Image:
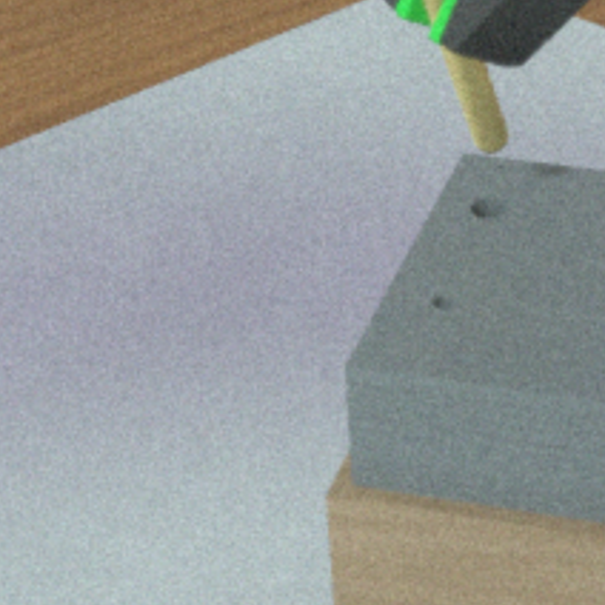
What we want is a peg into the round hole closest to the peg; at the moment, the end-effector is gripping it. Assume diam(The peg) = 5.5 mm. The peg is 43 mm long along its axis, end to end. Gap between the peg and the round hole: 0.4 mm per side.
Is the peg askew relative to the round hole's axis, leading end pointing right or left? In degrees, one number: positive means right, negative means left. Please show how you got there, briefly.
Leading end at (495, 148)
10 mm back along its center line: (477, 98)
If it were straight, that would be at (494, 88)
The difference has a component of 16.9 px left
At about 6.74 px/mm, that's 16.9 / 6.74 = 2.5 mm
Its top leans asin(2.5 / 10) = 14° that way, so its leading end points right
Answer: 14
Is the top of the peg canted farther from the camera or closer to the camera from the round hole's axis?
Closer
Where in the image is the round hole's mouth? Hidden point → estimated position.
(490, 208)
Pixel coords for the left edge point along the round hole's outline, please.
(469, 208)
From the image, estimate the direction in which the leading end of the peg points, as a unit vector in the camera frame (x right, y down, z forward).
[0.21, 0.66, 0.72]
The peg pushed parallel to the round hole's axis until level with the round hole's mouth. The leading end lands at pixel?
(495, 207)
